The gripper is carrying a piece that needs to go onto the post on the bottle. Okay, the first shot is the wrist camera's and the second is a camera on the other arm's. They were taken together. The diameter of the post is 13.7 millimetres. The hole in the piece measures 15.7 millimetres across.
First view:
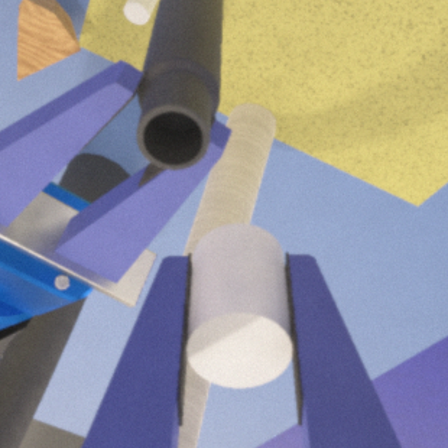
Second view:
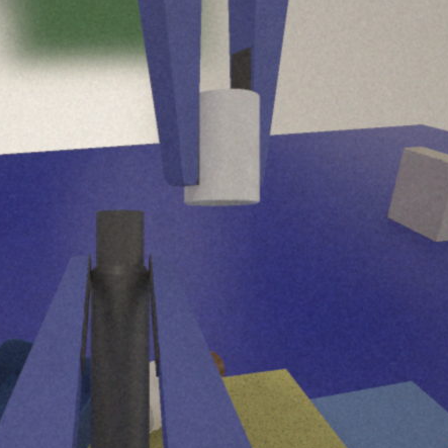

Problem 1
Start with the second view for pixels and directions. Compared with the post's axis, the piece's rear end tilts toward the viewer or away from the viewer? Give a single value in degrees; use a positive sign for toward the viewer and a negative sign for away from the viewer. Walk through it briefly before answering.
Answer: Leading end at (221, 203)
20 mm back along its center line: (221, 125)
If it were straight, that would be at (221, 125)
The difference has a component of 0.0 px toward the viewer
At about 0.97 px/mm, that's 0.0 / 0.97 = 0.0 mm
Its rear end leans asin(0.0 / 20) = 0° that way
Answer: 0
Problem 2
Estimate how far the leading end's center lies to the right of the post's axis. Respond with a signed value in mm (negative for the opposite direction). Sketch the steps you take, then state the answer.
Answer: Leading end at (221, 203), post at (120, 211)
Gap along the axis ≈ 1.2 mm
Pushed straight on, it lands at (221, 208)
Its miss has a component of 100.8 px to the right
Scale that way ≈ 3.7 px/mm
Offset = 100.8 / 3.7 = 27.2 mm
Answer: 27.2
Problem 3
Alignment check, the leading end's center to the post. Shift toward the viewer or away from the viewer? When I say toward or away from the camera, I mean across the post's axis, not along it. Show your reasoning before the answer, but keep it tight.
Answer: The second view: leading end at (221, 203), post at (120, 211)
The first view: leading end at (238, 259), post at (173, 139)
Let g be the gap along the axis, d the offset away from the second view's camera, and s the offset to the right in the second view
s ≈ 27.2 mm
In the second view it looks 2.0 mm out along the axis: 1.0 g - 0.05 d + 0.01 s = 2.0
In the first view it looks 22.3 mm out along the axis: 0.48 g - 0.75 d + 0.46 s = 22.3
Solving: g = 1.1 mm, d = -12.3 mm
Answer: Away
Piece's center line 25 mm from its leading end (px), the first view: (239, 345)
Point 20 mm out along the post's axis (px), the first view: (164, 198)
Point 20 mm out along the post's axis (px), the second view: (120, 141)
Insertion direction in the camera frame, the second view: [0.00, 1.00, 0.00]
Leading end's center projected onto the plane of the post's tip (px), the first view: (238, 255)
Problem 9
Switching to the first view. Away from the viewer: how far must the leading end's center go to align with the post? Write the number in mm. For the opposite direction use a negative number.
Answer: -26.5
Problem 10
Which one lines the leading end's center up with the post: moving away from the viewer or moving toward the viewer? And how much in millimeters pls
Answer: Toward, 26.5 mm
